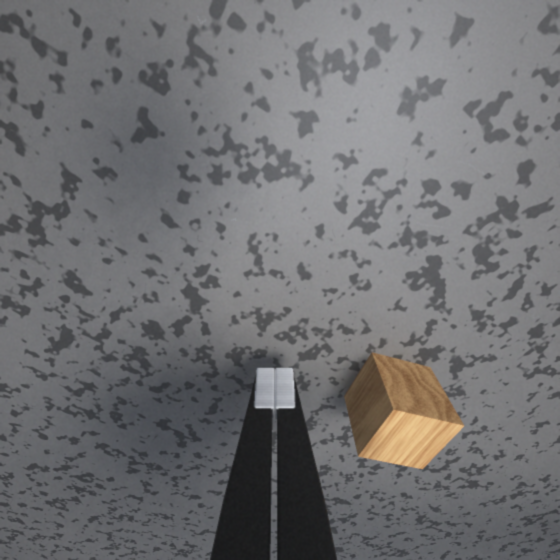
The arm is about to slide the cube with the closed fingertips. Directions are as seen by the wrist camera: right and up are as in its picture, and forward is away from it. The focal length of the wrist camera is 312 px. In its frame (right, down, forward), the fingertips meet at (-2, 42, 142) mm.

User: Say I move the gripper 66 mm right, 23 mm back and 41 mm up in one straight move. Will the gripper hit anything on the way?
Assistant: No
